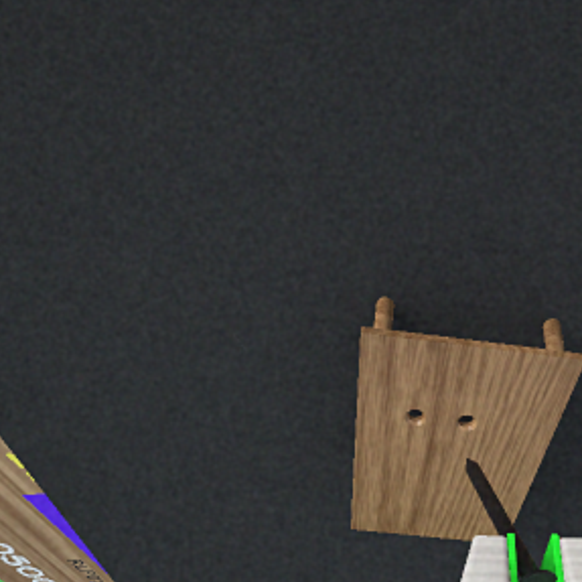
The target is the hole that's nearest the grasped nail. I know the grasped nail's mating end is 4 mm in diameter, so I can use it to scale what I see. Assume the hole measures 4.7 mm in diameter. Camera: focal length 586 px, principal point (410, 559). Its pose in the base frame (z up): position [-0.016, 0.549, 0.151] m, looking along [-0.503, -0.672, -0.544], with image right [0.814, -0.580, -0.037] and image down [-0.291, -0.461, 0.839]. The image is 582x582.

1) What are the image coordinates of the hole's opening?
(466, 423)
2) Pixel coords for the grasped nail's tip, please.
(467, 459)
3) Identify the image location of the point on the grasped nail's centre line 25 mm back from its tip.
(490, 501)
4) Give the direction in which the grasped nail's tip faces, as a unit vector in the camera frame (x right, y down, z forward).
[-0.15, -0.56, 0.81]
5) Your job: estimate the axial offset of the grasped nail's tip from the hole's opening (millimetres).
16.0
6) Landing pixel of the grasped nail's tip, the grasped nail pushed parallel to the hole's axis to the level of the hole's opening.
(466, 418)
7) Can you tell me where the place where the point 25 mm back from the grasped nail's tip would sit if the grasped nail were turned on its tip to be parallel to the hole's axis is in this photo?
(469, 531)
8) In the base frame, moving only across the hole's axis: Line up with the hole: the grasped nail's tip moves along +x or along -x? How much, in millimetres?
0.9 mm -x
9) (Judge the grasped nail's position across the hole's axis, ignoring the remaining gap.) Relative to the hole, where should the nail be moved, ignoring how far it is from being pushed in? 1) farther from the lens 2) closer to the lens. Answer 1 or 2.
1
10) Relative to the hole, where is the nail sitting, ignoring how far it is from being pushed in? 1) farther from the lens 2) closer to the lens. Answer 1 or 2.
2
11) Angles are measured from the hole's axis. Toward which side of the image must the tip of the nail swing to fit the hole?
Right
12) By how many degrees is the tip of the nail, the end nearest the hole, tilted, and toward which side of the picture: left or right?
13° to the left
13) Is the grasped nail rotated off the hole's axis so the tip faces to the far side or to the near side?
far side
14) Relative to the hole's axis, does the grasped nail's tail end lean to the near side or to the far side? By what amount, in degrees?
22° to the near side
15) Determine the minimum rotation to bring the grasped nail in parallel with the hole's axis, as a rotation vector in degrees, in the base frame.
[12, -22, 0]
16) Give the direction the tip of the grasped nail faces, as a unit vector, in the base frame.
[-0.37, -0.20, -0.91]
